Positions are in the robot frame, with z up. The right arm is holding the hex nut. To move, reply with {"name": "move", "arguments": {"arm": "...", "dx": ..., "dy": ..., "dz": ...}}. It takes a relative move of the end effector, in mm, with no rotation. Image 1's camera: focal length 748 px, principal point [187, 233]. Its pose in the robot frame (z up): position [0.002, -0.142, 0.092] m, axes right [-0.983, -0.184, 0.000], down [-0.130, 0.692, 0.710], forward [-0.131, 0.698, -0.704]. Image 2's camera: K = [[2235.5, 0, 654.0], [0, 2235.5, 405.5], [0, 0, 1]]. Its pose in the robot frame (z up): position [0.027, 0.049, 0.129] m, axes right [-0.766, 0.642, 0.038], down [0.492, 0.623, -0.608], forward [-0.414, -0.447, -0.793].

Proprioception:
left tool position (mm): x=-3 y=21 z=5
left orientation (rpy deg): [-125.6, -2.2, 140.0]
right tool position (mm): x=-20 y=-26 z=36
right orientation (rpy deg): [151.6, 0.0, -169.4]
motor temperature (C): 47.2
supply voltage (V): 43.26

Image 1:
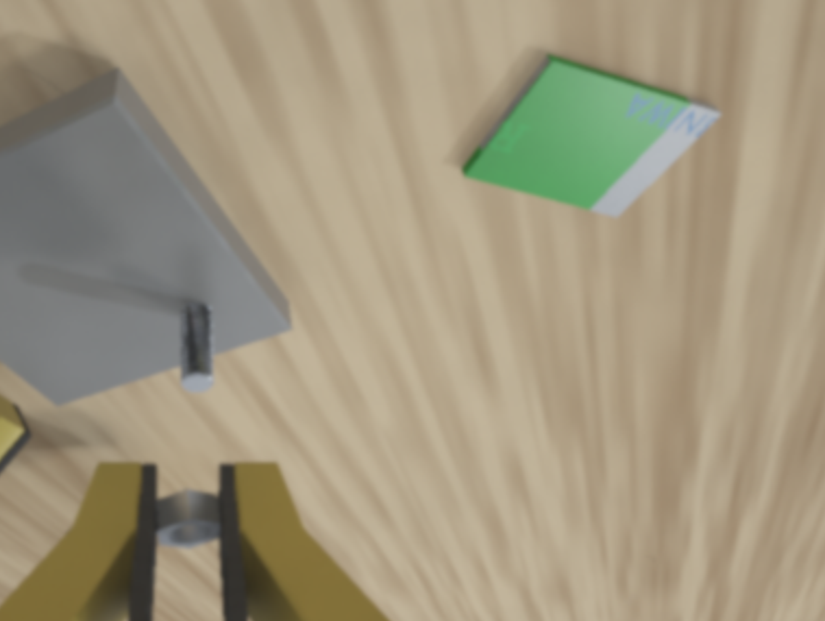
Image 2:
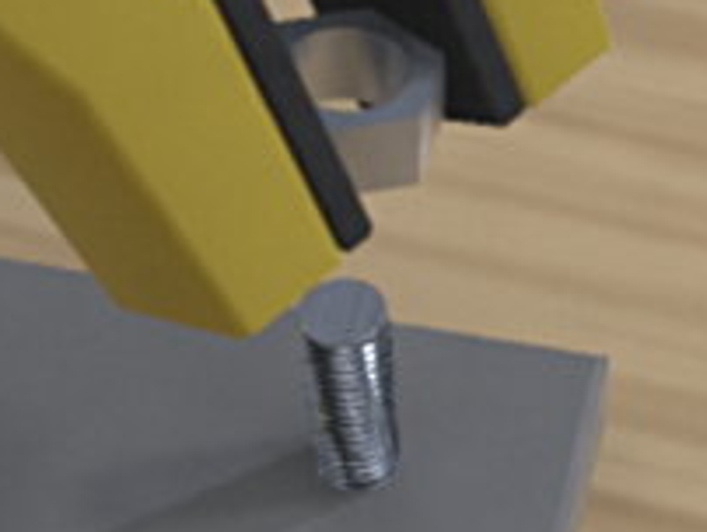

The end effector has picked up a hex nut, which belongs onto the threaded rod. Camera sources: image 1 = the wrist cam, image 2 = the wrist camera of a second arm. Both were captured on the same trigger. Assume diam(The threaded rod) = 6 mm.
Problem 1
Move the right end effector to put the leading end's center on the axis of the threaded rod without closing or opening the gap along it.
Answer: {"name": "move", "arguments": {"arm": "right", "dx": -1, "dy": -4, "dz": 0}}
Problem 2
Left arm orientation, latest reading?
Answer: [-125.6, -2.2, 140.0]
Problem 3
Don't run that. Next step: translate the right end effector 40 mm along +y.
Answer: {"name": "move", "arguments": {"arm": "right", "dx": 0, "dy": 40, "dz": 0}}
